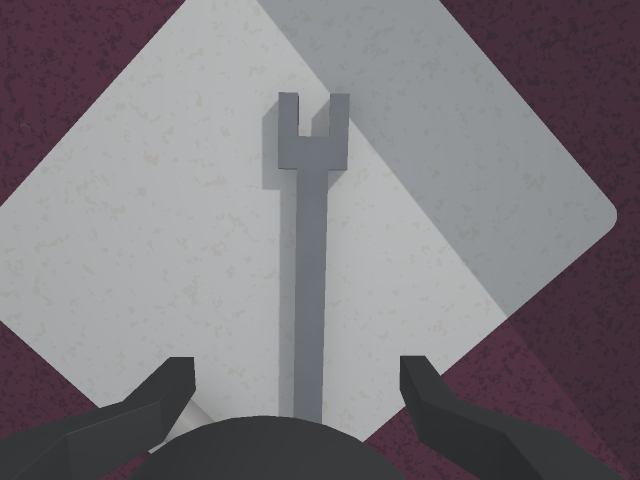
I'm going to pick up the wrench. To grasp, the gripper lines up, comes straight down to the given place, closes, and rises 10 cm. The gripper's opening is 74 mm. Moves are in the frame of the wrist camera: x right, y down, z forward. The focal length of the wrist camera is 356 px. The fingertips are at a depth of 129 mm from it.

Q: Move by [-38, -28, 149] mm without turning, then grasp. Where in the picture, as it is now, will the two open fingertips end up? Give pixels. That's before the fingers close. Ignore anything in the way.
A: [212, 265] and [307, 265]

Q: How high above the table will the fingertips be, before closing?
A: 6 mm

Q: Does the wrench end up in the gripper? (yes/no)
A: no
